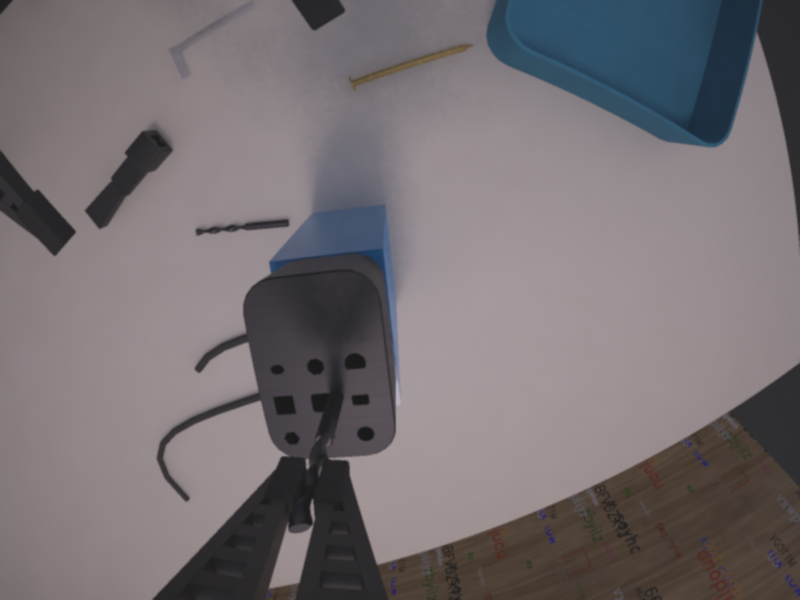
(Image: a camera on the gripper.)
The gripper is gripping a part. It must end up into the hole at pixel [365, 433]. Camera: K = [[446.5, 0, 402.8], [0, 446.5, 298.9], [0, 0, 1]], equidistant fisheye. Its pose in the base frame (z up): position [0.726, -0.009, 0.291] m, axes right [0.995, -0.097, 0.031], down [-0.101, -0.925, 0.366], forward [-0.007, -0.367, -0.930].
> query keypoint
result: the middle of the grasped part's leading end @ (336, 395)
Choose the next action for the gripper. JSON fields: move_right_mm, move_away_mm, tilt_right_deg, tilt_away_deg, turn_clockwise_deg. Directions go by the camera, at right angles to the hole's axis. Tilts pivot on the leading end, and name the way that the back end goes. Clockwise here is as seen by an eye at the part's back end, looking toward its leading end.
{"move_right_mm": 12.7, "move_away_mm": 12.8, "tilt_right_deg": 0, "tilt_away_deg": 0, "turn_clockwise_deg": 0}
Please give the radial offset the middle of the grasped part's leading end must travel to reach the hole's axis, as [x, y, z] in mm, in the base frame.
[8.1, -15.9, 2.5]
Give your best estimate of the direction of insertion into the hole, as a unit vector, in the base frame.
[0.00, -0.15, -0.99]
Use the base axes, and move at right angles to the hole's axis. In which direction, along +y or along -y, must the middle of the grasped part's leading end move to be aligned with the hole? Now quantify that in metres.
0.016 m -y
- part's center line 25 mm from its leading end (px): (326, 431)
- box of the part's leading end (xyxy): [330, 390, 342, 401]
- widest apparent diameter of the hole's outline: 18 px
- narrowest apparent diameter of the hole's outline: 15 px
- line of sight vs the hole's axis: 30°
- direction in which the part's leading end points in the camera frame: [-0.02, -0.22, 0.98]
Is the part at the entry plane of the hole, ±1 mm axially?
yes
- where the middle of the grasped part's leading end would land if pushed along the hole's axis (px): (336, 395)
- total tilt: 0°
